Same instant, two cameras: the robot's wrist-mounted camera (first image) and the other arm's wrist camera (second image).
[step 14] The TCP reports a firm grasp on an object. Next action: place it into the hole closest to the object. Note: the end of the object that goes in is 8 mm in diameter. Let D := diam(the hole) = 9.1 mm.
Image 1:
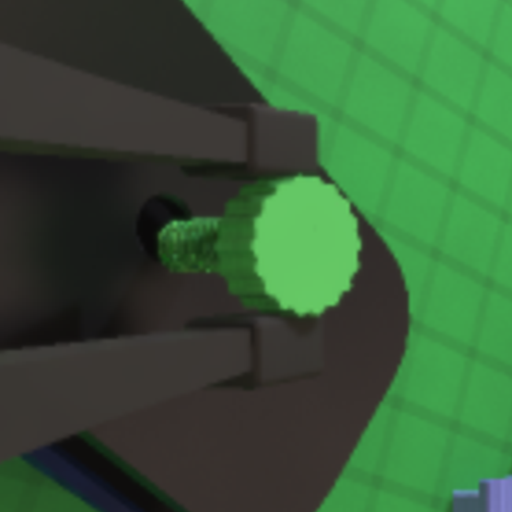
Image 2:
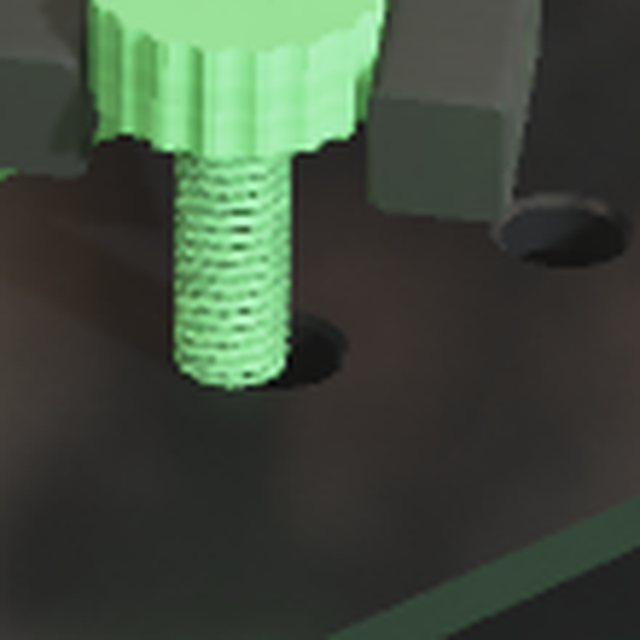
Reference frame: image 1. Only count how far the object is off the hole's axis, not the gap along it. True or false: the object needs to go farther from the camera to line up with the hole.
False
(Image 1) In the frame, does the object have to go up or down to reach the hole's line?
It has to go up in the frame.
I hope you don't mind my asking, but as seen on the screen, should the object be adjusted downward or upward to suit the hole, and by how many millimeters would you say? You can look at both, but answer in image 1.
Upward, 3 mm
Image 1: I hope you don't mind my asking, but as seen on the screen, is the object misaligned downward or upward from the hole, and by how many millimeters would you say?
Downward, 3 mm
